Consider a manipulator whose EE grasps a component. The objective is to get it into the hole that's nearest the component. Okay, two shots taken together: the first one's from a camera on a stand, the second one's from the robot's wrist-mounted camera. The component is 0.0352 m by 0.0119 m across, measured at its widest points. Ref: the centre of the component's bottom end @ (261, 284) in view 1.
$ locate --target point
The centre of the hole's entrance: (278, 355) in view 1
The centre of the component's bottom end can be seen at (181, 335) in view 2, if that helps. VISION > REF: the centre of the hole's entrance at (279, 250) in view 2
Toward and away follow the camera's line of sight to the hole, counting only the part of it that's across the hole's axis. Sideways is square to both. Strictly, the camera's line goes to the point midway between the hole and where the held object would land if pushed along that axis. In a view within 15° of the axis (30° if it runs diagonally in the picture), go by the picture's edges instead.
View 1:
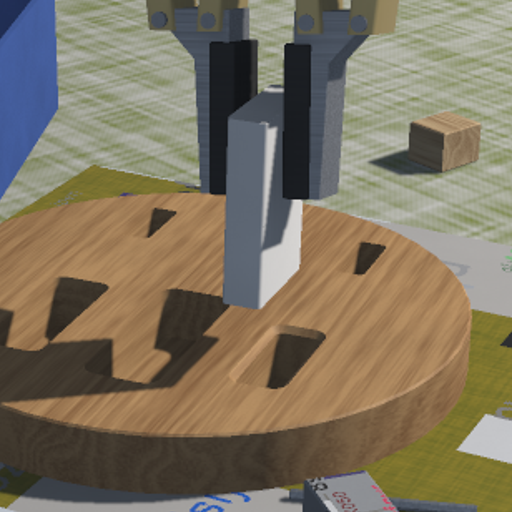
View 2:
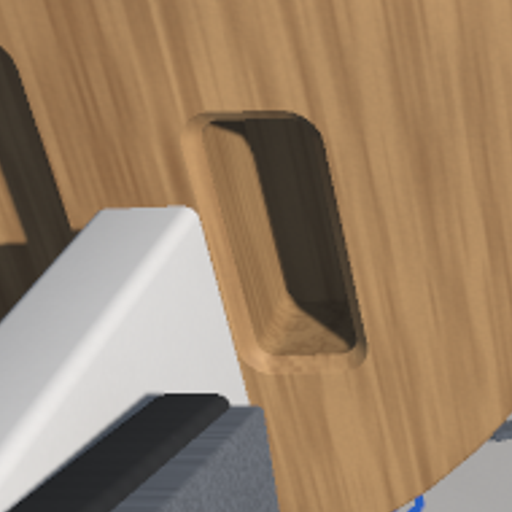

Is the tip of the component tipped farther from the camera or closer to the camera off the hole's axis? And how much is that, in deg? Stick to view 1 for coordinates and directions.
1° closer

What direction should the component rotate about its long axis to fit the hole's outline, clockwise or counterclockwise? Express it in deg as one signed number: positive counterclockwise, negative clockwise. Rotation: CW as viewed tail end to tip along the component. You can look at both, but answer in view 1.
0

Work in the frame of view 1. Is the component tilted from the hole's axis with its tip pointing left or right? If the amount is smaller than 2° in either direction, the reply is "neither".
neither

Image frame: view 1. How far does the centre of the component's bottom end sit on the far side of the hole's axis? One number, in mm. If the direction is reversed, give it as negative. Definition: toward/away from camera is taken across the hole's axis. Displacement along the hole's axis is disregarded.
2.4

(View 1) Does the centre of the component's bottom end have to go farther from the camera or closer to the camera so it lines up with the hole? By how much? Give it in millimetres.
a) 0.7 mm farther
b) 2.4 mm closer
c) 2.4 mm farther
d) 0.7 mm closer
b
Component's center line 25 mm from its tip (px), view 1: (265, 205)
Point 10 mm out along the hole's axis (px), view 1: (279, 325)
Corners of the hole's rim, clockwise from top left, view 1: (278, 326), (322, 334), (278, 387), (232, 378)
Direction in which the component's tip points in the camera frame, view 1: [-0.02, 0.90, 0.44]
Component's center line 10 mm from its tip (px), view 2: (152, 378)
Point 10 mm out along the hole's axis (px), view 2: (258, 287)
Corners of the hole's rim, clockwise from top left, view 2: (191, 126), (304, 123), (357, 360), (256, 364)
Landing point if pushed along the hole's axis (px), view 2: (234, 249)
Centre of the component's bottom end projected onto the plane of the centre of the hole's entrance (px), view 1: (260, 351)
